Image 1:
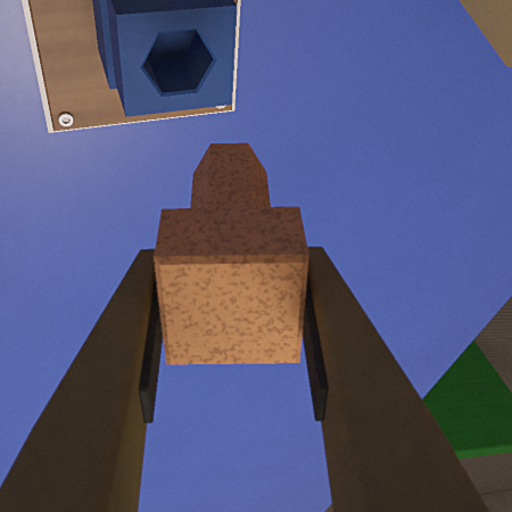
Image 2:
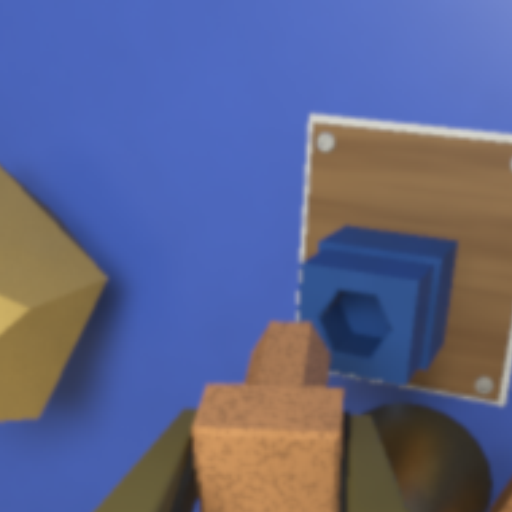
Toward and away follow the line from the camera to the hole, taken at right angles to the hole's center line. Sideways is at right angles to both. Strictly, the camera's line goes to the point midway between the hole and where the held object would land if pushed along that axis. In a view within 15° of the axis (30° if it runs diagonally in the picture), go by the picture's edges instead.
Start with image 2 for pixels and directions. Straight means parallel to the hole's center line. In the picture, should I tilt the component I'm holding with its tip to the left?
No
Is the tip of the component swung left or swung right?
It's swung left.
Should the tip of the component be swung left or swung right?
It should be swung right.
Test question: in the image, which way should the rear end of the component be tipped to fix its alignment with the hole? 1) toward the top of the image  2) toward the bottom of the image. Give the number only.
1
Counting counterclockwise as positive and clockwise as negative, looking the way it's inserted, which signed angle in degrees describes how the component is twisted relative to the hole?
2.1°
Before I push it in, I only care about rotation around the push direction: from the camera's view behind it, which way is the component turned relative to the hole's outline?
Counterclockwise
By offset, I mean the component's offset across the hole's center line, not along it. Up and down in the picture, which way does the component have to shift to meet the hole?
Down
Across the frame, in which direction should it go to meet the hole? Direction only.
right
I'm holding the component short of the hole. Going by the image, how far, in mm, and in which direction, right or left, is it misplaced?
2.0 mm, left
